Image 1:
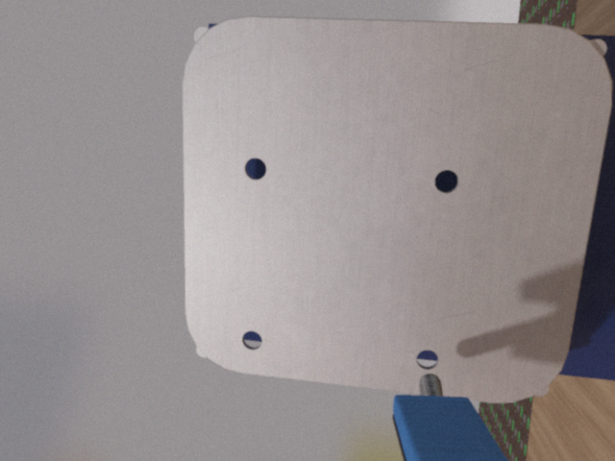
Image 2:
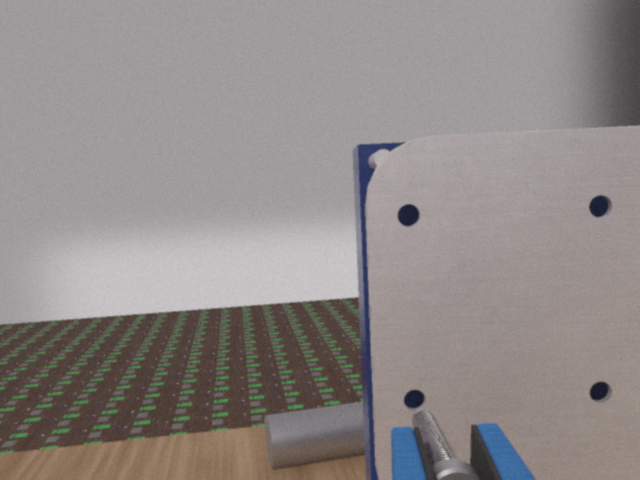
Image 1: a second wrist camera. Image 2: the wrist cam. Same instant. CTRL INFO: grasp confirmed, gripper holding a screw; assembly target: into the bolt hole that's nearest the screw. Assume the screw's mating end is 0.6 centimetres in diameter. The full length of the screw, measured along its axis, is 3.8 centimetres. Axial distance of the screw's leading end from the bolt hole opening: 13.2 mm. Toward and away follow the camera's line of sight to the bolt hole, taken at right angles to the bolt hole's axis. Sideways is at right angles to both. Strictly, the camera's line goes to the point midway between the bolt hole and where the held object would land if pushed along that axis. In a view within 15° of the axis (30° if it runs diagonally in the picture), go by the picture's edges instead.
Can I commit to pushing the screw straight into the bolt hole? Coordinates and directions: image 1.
Yes. It's lined up and straight, so guide it straight in.
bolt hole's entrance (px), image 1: (427, 359)
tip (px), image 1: (429, 382)
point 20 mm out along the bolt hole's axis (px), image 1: (431, 395)
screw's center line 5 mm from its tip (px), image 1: (431, 392)
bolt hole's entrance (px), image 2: (414, 400)
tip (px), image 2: (422, 418)
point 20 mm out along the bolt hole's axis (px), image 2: (427, 430)
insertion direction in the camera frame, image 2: [0.00, -0.10, 1.00]
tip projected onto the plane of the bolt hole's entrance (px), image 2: (414, 400)
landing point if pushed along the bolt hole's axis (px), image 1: (427, 359)

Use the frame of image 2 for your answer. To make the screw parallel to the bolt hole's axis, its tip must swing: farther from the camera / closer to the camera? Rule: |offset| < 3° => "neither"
neither

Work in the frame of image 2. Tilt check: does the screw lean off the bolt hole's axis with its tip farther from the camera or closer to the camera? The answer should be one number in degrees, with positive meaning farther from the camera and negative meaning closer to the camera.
0
